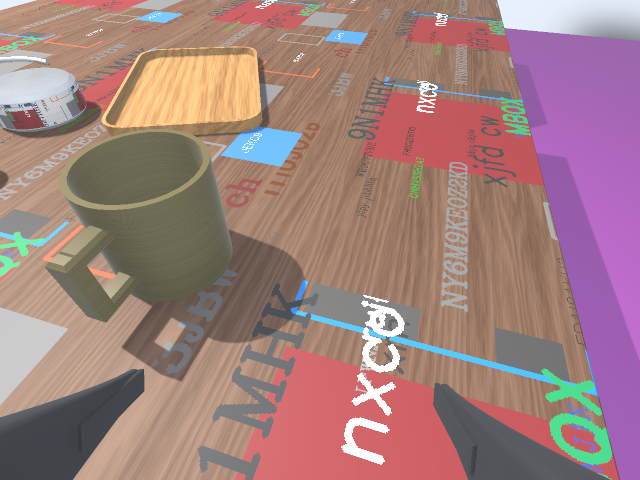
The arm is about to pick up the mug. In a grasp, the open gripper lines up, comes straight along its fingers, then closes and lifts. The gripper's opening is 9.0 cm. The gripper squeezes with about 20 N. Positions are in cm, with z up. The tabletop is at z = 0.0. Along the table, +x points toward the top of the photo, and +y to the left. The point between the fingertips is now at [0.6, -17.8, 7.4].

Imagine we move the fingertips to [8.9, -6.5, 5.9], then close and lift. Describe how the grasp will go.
It's held firmly, and lifts cleanly.

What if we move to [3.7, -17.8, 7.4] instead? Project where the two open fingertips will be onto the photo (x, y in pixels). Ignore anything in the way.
[173, 297] and [414, 308]

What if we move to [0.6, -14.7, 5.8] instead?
[71, 397] and [332, 410]

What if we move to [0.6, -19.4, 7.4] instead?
[195, 380] and [484, 394]

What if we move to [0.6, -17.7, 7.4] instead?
[140, 379] and [429, 393]
